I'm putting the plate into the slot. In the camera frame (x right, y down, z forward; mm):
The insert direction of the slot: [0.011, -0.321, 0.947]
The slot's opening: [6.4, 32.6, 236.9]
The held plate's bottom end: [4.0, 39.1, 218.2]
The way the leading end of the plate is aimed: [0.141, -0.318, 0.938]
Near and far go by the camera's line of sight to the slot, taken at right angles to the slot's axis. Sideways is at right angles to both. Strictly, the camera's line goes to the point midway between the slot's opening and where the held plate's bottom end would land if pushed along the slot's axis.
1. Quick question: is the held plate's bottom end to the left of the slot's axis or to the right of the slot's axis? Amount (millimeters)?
left, 2.3 mm

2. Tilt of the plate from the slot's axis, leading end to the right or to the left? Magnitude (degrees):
right, 7°

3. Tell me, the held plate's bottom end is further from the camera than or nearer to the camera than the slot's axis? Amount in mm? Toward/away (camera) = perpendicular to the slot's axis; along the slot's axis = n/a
further, 0.1 mm

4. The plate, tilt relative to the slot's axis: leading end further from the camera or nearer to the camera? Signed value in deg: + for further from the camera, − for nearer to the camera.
0
